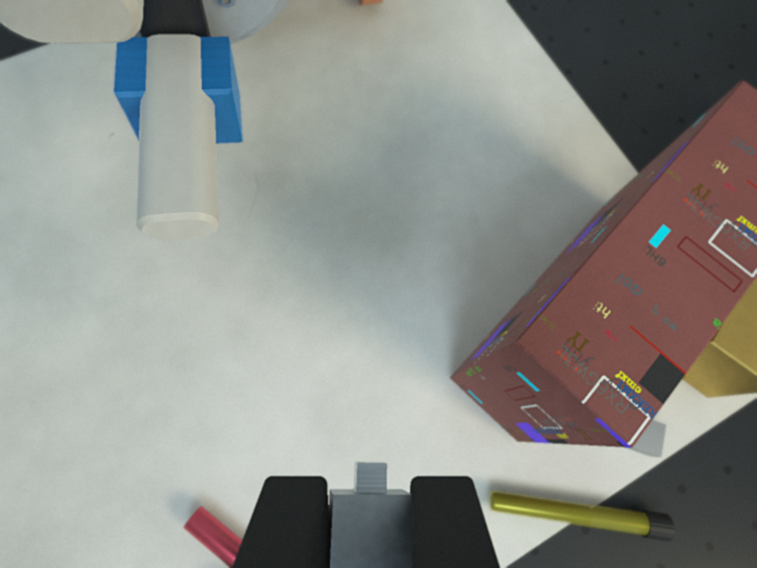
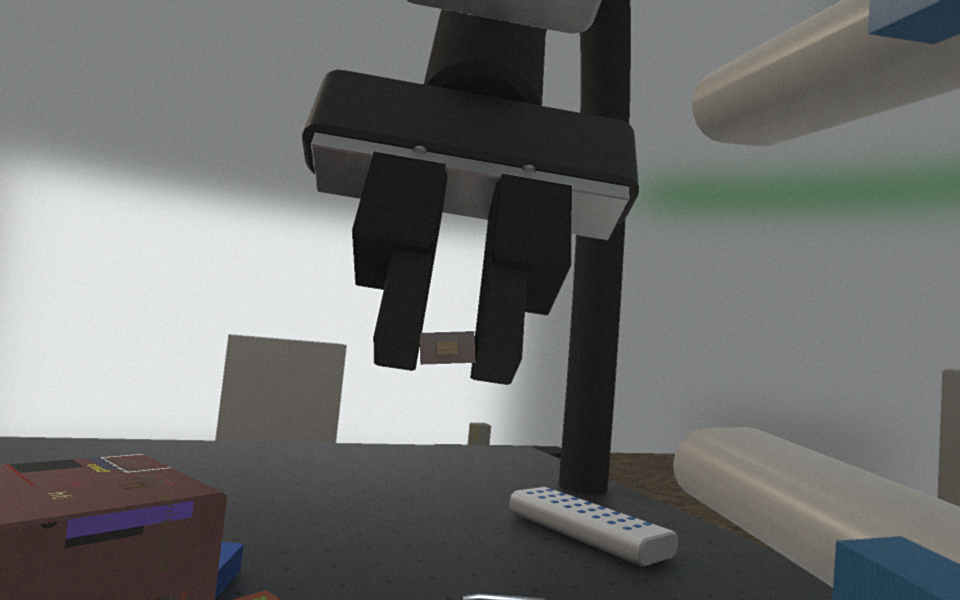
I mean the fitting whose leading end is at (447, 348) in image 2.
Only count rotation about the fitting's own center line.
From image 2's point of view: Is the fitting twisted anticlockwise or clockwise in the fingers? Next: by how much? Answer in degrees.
anticlockwise, 10 deg
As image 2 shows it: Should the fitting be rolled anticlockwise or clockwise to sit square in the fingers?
clockwise
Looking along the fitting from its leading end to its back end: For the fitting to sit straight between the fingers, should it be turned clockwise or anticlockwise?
clockwise
